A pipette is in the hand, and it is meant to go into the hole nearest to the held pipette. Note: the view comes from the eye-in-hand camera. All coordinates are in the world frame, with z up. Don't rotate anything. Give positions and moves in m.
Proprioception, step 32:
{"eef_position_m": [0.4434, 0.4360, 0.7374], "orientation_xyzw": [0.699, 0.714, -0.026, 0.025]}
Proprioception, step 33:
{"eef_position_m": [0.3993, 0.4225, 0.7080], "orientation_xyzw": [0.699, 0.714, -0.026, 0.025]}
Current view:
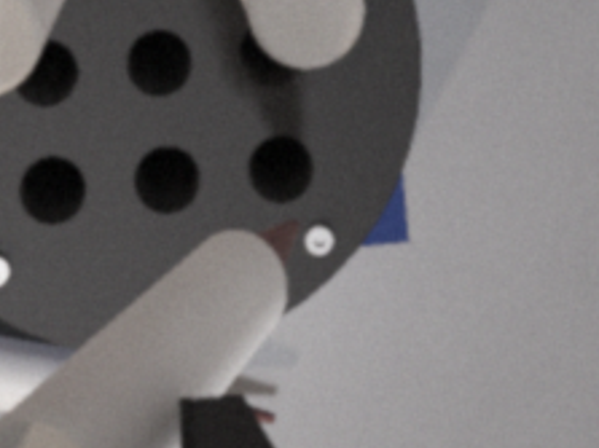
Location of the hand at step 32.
[0.4434, 0.4360, 0.7374]

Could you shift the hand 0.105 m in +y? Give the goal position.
[0.3993, 0.5275, 0.7080]
